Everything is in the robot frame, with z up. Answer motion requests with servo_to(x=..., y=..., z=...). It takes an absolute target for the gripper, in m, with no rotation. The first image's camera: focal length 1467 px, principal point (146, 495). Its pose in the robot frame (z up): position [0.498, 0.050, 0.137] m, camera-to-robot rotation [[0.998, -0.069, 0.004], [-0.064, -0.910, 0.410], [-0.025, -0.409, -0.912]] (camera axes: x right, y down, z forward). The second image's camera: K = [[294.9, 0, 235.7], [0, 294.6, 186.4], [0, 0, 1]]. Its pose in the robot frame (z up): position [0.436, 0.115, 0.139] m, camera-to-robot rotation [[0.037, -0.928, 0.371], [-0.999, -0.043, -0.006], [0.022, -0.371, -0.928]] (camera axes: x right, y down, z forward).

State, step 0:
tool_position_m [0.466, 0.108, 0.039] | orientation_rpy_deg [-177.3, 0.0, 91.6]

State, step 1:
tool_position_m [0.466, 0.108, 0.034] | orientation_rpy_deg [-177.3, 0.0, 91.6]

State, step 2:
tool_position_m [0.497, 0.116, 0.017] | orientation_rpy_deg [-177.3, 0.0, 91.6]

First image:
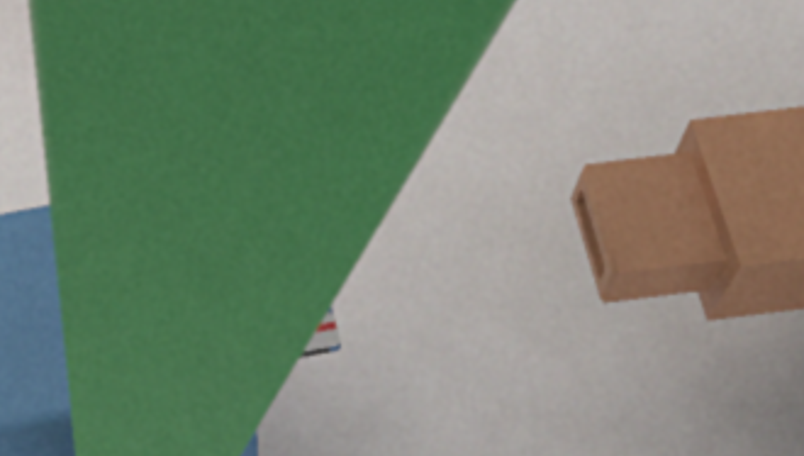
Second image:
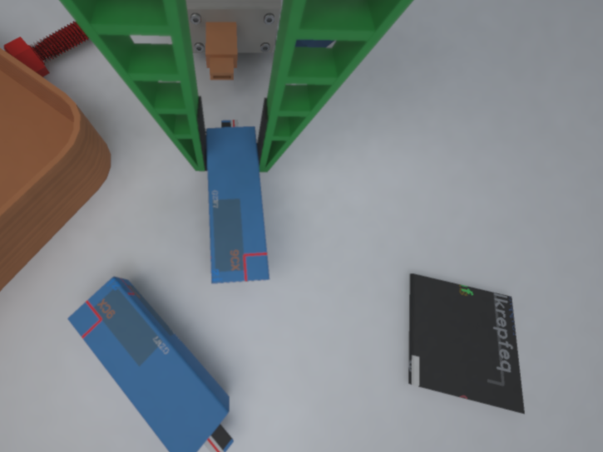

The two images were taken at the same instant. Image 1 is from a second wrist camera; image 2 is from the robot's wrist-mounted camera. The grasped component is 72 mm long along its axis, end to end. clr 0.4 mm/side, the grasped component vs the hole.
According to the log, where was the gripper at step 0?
[0.466, 0.108, 0.039]
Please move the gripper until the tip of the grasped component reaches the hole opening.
servo_to(x=0.521, y=0.121, z=0.019)
